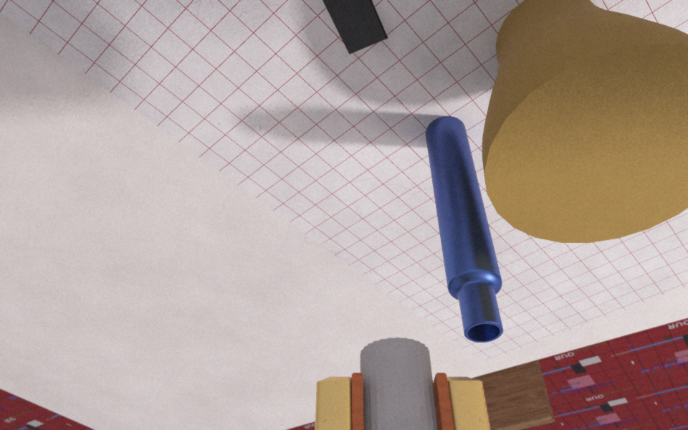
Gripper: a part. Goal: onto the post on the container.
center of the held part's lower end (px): (394, 354)
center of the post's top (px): (483, 332)
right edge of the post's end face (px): (503, 330)
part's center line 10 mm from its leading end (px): (397, 394)
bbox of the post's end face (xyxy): [464, 321, 503, 343]
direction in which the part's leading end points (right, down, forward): [0.00, -0.75, 0.66]
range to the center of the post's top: 17.4 cm
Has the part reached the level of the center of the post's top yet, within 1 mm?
no
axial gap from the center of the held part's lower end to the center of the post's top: 25.7 mm
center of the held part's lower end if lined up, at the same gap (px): (499, 412)
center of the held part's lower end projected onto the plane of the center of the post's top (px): (390, 270)
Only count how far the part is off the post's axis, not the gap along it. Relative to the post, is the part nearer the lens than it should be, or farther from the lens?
Nearer
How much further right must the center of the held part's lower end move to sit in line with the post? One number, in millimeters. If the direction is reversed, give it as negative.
24.5
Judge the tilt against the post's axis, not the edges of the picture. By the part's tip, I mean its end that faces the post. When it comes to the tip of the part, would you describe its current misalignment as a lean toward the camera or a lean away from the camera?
Toward
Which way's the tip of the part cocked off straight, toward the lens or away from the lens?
Toward
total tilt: 4.0°
